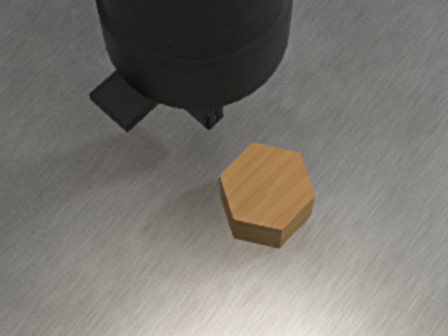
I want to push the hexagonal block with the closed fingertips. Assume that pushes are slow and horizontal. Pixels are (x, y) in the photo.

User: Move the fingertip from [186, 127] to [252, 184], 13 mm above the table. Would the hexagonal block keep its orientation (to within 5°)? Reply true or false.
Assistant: true
